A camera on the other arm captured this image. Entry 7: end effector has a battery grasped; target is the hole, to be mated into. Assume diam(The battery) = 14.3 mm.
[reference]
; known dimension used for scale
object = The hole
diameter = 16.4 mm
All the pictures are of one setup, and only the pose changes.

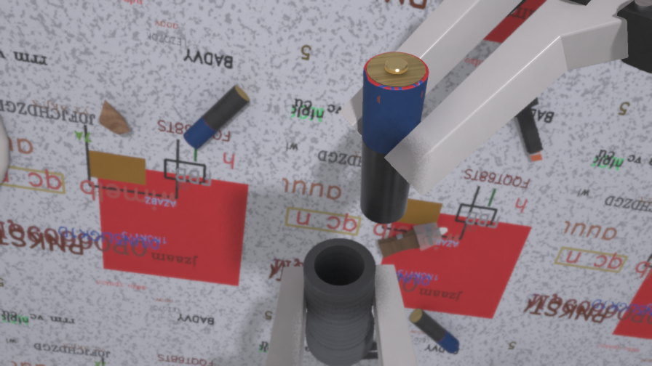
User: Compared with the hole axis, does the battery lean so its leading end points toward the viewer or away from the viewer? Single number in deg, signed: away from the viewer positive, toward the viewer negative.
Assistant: 9
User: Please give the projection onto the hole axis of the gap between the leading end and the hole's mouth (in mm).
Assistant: 18 mm

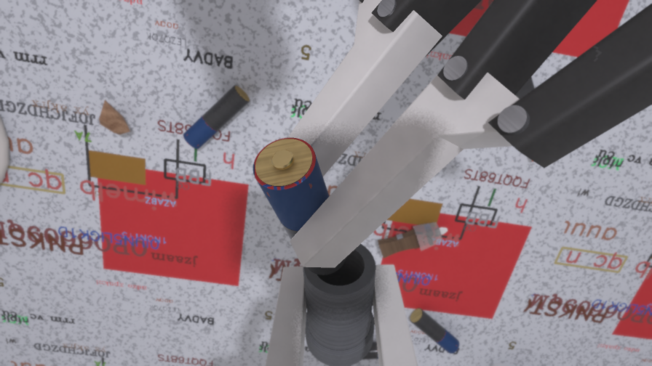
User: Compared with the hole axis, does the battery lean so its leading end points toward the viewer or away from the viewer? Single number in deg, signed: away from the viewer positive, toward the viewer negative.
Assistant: 15
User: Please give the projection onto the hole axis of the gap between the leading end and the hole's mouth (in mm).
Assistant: 4 mm

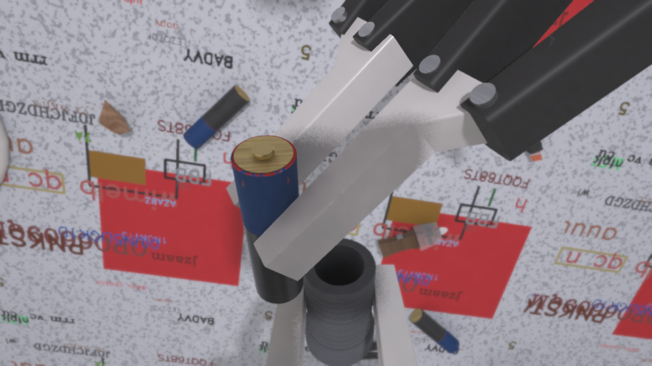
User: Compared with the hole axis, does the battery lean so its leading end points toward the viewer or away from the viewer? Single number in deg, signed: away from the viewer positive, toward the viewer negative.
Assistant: 2
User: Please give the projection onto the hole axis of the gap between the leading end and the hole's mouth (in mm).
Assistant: 4 mm

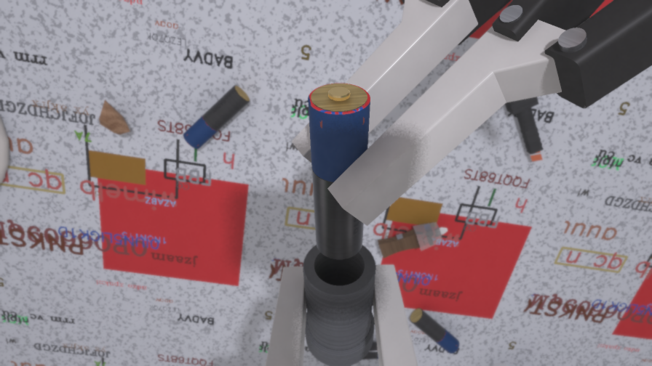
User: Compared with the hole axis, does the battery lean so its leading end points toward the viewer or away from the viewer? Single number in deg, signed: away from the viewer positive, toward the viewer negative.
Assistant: 0
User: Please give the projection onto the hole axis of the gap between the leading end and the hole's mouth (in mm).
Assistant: 11 mm

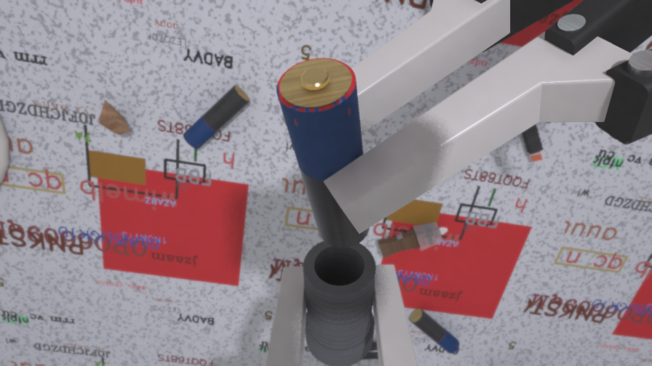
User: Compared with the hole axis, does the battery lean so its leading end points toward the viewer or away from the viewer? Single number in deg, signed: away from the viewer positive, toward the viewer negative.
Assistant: 13
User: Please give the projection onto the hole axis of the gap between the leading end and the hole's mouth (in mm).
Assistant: 25 mm

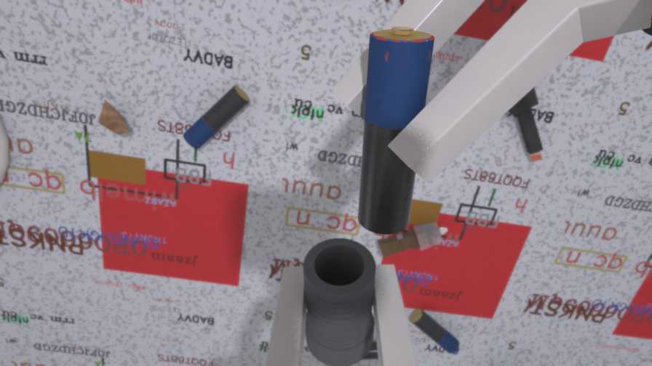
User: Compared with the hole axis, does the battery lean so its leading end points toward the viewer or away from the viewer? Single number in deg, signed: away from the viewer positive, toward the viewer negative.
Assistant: -11
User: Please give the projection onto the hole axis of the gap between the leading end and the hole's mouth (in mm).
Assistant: 24 mm

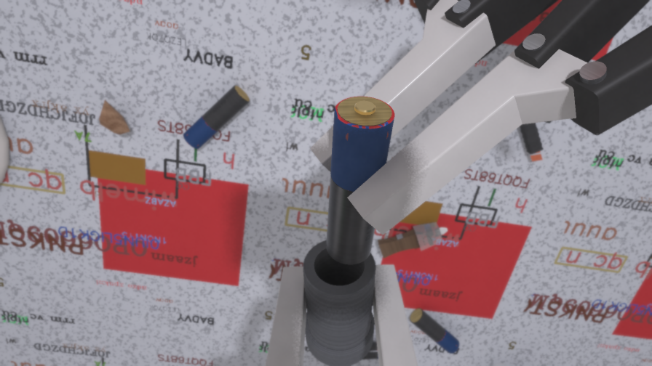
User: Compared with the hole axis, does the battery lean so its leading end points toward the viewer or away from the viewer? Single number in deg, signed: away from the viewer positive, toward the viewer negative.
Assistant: 1
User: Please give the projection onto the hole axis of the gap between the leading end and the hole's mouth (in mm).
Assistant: 7 mm

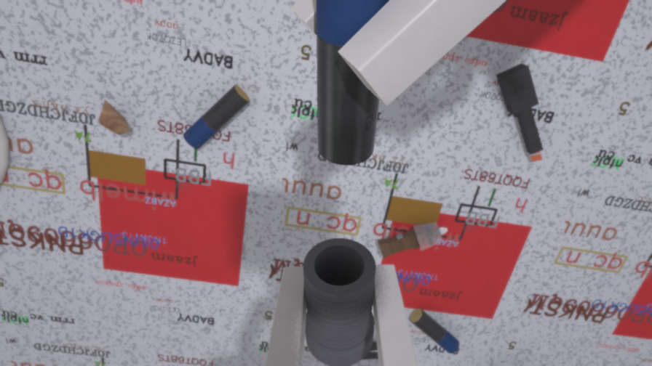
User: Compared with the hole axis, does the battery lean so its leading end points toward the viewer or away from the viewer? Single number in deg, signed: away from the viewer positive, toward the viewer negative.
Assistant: 3
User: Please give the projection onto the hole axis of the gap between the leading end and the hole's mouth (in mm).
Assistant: 46 mm
